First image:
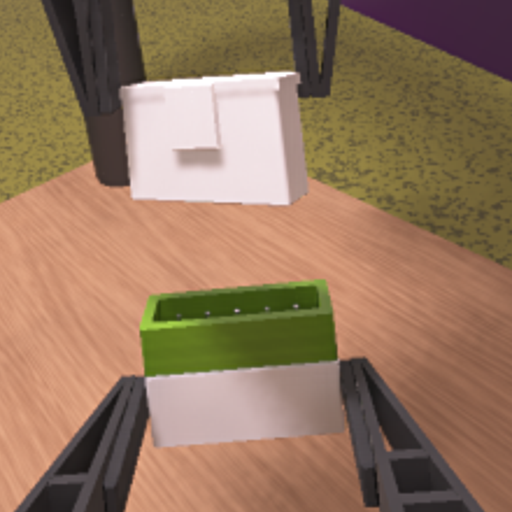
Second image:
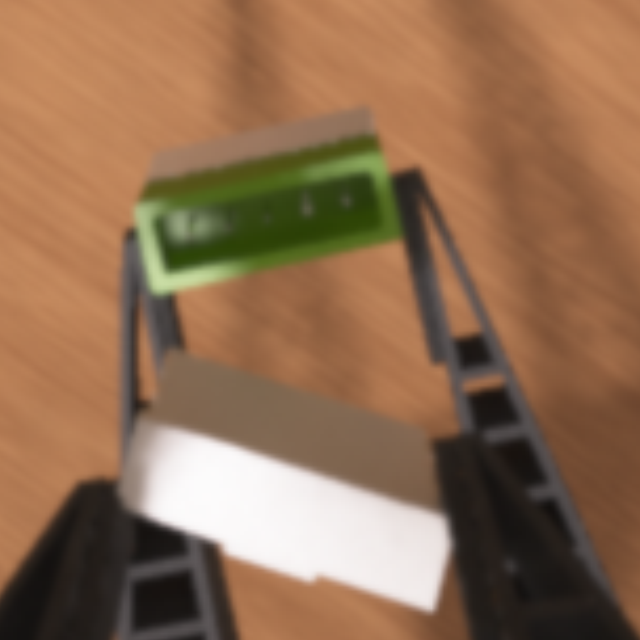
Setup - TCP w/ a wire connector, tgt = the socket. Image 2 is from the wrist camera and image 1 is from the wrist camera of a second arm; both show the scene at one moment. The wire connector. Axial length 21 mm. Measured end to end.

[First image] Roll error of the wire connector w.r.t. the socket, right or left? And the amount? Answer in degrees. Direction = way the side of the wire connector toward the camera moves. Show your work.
Across its leading end, its midline runs from (144, 193) to (300, 199)
Matched to the socket, that would run from (125, 205) to (308, 186)
So it's rolled about 28° left
Answer: 28° left
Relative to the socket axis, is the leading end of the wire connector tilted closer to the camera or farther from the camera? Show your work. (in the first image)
If it were straight, the wire connector would be seen about 70° from end-on
It's seen about 76° from end-on
Its tail end leans 76 - 70 = 6° farther from the camera, so its leading end points closer to the camera
Answer: Closer
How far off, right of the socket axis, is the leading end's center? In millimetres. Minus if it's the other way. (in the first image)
-1.5
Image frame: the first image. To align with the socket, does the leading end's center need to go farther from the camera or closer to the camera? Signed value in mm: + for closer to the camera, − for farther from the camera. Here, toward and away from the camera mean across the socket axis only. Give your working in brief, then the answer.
The first image: leading end at (216, 196), socket at (236, 303)
The second image: leading end at (287, 421), socket at (267, 223)
Let g be the gap along the axis, d the offset away from the first image's camera, and s the offset to the right in the first image
s ≈ -1.5 mm
In the first image it looks 17.4 mm out along the axis: 0.88 g + 0.47 d = 17.4
In the second image it looks 22.4 mm out along the axis: 0.37 g - 0.87 d - 0.32 s = 22.4
Solving: g = 27.1 mm, d = -13.7 mm
Answer: -13.7
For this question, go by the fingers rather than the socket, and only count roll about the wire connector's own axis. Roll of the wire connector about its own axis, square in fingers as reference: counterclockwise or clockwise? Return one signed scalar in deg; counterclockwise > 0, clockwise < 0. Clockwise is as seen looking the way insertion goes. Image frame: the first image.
-23
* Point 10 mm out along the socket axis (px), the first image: (231, 255)
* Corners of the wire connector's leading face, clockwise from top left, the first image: (129, 200), (157, 188), (310, 192), (289, 206)
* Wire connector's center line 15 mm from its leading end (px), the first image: (207, 112)
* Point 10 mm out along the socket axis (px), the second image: (266, 251)
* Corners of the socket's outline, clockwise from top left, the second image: (150, 217), (371, 168), (385, 228), (163, 276)
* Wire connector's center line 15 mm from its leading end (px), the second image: (284, 484)
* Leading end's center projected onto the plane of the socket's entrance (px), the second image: (287, 315)
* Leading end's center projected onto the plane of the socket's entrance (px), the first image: (233, 344)
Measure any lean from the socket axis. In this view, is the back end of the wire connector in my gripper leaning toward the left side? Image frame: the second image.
Yes
